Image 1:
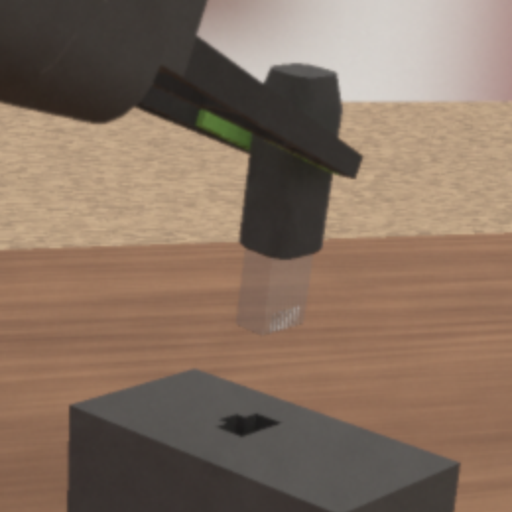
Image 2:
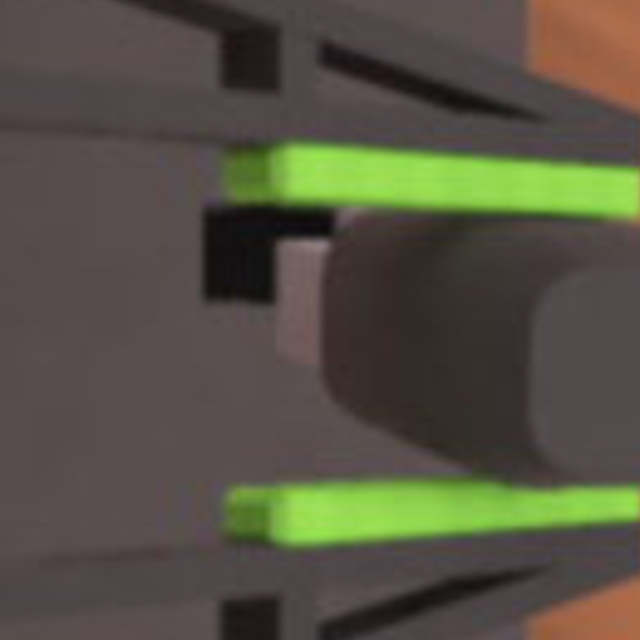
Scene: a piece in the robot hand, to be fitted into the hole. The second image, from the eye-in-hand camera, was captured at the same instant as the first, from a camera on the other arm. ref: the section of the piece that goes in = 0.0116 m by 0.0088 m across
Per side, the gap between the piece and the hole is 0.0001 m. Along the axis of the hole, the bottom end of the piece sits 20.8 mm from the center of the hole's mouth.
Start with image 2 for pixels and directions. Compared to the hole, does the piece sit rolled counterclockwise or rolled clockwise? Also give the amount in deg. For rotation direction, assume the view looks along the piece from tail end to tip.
0 degrees

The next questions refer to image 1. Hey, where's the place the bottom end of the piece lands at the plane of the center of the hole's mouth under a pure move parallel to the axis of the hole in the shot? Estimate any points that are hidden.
x=261, y=429

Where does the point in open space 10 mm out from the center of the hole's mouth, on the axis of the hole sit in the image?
x=252, y=375

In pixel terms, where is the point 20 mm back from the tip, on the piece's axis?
x=283, y=220

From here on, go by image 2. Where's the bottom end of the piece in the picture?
x=376, y=297

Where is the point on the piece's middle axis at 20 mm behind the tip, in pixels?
x=472, y=323

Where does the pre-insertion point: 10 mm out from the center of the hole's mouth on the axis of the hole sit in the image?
x=331, y=249

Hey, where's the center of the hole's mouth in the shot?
x=292, y=254

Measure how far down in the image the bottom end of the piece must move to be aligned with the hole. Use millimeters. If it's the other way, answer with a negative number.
-3.3

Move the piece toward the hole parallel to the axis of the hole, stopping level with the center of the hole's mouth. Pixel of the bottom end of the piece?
x=291, y=302

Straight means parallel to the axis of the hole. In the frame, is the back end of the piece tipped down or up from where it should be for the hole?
down

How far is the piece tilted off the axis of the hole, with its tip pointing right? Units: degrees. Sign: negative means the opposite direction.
1

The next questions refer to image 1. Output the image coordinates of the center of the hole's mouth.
x=249, y=424

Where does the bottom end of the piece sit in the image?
x=269, y=324

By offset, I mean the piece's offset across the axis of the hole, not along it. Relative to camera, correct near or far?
Far

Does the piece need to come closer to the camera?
No.

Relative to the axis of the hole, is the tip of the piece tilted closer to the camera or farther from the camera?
Farther

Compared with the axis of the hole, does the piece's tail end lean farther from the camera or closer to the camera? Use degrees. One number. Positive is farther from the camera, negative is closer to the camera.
-4
